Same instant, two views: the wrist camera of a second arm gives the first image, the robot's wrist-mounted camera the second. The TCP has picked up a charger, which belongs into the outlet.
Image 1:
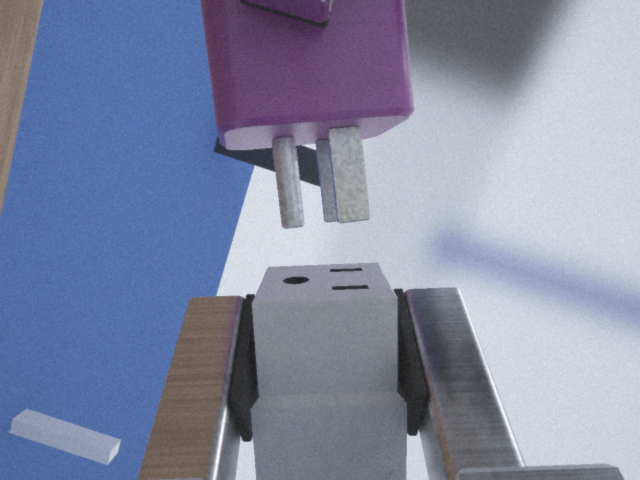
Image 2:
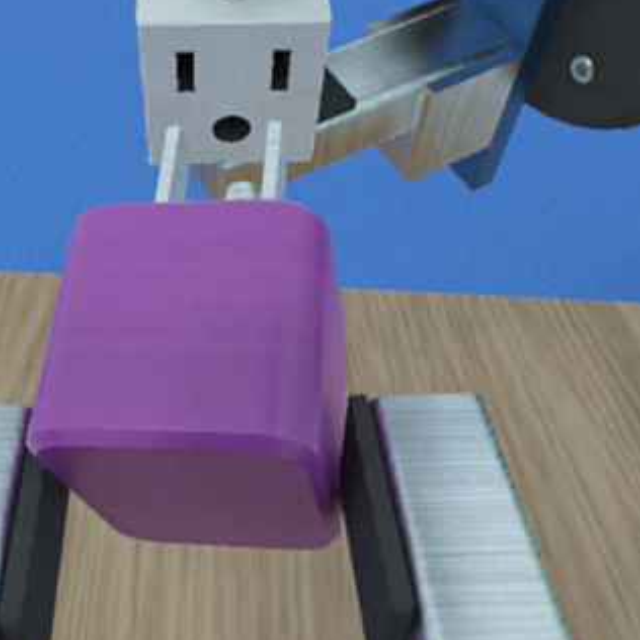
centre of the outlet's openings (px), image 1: (323, 279)
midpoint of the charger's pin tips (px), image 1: (321, 224)
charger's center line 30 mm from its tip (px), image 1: (305, 76)
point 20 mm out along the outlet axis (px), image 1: (320, 184)
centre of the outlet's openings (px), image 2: (232, 99)
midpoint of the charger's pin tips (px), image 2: (235, 163)
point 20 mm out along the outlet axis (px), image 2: (238, 212)
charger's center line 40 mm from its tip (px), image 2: (202, 456)
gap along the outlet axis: 12 mm
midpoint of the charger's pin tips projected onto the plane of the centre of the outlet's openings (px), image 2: (232, 99)
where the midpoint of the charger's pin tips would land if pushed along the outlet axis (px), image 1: (323, 279)
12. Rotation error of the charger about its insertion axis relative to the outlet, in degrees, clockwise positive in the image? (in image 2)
-11.4
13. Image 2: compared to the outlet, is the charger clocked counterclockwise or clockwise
counterclockwise
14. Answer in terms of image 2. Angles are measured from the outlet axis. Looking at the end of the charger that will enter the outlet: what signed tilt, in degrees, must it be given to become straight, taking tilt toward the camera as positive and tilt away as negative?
-3.8°
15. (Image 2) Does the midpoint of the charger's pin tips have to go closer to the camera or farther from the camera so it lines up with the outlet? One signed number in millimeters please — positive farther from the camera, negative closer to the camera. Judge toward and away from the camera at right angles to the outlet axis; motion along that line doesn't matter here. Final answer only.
0
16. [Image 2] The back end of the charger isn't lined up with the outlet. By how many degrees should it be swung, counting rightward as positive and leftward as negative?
+7.8°
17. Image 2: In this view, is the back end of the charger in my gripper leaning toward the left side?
Yes
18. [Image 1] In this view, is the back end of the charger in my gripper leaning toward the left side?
Yes
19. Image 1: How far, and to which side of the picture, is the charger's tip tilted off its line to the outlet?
4.2° to the right
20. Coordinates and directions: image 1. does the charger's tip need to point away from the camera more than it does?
yes
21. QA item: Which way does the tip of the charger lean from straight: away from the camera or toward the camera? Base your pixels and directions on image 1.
The tip leans 7.6° toward the camera.
